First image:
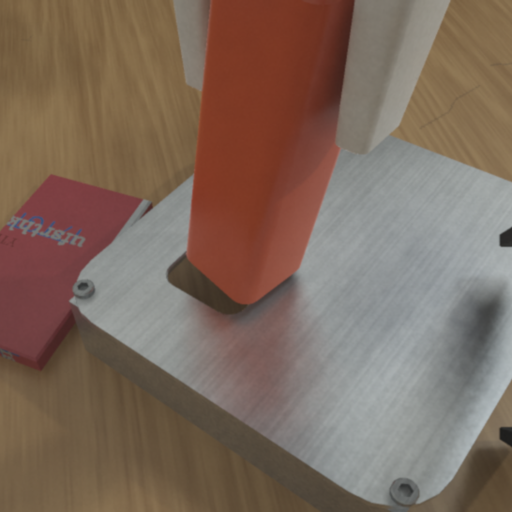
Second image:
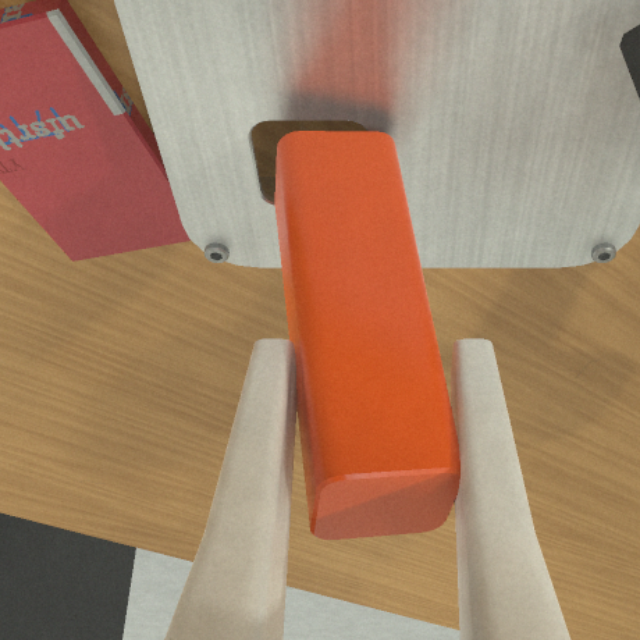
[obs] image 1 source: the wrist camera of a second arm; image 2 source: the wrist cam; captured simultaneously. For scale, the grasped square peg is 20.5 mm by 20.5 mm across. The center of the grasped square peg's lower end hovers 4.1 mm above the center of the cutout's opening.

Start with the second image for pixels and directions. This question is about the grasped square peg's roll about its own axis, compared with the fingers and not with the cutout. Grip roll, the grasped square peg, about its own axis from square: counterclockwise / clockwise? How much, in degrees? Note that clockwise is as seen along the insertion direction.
Clockwise, 8 deg
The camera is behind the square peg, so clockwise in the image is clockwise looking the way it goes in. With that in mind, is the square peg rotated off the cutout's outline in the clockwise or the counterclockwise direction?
It's rotated off in the clockwise direction.
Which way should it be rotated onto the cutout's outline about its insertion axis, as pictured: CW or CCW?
CCW
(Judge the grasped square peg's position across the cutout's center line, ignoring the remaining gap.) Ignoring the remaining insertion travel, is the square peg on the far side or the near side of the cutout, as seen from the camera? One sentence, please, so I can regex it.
It is on the near side.
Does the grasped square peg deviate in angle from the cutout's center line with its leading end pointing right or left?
Left
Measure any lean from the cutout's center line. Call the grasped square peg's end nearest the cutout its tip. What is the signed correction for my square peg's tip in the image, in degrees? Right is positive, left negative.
8°
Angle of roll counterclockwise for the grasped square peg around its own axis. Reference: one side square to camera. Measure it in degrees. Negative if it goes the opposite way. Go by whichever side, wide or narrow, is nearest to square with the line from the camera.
-11
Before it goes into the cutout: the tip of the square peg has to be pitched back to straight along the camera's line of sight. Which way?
Toward the lens
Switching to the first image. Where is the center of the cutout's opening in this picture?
(224, 269)
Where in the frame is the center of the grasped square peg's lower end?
(243, 258)
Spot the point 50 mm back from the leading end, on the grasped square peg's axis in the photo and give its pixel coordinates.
(288, 53)
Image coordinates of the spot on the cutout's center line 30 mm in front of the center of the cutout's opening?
(221, 162)
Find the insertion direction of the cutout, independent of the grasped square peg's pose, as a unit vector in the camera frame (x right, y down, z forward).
[0.05, 0.59, 0.80]
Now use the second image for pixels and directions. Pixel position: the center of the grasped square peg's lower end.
(333, 174)
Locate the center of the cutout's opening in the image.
(312, 166)
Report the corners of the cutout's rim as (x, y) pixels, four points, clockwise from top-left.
(247, 122), (368, 122), (371, 205), (262, 205)
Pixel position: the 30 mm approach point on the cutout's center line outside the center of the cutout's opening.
(304, 299)
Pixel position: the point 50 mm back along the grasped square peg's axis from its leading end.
(371, 413)
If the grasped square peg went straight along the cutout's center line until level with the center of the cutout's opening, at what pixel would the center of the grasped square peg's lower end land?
(334, 157)
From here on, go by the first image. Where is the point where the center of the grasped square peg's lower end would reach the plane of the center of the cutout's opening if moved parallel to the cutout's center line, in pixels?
(243, 271)
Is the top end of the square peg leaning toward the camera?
Yes
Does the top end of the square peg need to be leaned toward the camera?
No
